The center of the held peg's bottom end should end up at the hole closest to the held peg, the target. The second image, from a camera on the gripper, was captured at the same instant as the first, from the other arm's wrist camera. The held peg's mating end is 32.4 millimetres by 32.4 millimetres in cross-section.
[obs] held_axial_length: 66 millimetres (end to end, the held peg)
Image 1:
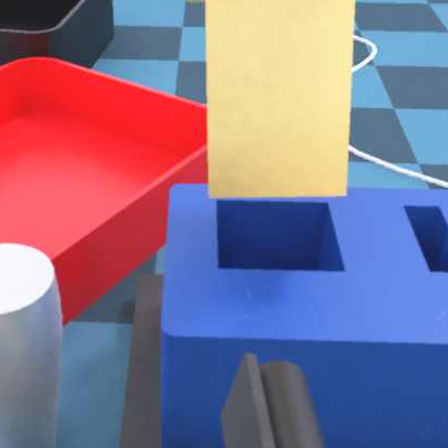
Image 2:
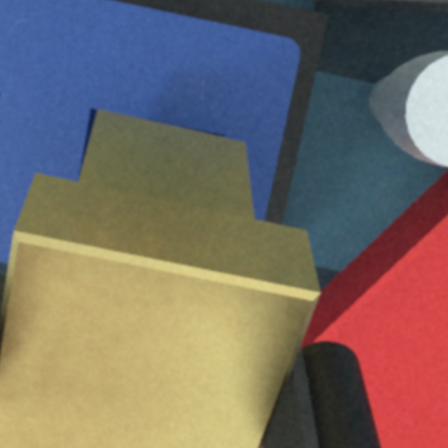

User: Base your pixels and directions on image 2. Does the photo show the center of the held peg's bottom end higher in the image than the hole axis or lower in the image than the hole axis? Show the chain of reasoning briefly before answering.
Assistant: Tip at [156, 190], hole at [145, 188]
Gap along the axis ≈ 17.7 mm
Pushed straight in, it lands at [158, 180]
Its miss has a component of 7.4 px up in the image
Scale that way ≈ 4.07 px/mm
Offset = 7.4 / 4.07 = 1.8 mm
Answer: Higher
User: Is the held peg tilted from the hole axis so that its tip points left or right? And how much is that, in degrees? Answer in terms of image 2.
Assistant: 1° right
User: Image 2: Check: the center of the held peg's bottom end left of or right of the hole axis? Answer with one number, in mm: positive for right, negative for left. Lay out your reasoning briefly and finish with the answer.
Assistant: Tip at [156, 190], hole at [145, 188]
Gap along the axis ≈ 17.7 mm
Pushed straight in, it lands at [158, 180]
Its miss has a component of 13.2 px right
Scale that way ≈ 4.11 px/mm
Offset = 13.2 / 4.11 = 3.2 mm
Answer: 3.2
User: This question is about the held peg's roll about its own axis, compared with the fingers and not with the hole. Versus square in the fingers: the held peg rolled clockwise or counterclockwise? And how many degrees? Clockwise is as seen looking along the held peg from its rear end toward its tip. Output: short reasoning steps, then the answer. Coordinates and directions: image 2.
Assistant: Across its tip, its midline runs from [84, 175] to [226, 205]
Square in the fingers, that would run from [84, 174] to [226, 206]
So it's rolled about 0°
Answer: 0°
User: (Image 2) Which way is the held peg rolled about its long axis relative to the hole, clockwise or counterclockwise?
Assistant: Clockwise
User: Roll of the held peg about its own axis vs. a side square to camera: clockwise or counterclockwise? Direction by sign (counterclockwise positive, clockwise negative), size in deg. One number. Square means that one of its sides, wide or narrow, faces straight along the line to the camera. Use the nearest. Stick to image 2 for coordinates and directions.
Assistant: -8
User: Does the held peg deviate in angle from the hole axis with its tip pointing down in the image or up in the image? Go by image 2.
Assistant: Up
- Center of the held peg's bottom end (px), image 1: [272, 182]
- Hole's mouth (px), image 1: [276, 233]
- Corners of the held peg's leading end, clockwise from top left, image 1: [211, 171], [328, 169], [346, 195], [208, 197]
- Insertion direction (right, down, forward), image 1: [0.00, 0.79, 0.61]
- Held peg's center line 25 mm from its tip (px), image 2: [151, 249]
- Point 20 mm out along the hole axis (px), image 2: [141, 200]
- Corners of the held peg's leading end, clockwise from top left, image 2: [97, 108], [245, 142], [209, 264], [72, 236]
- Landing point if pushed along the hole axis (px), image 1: [266, 238]
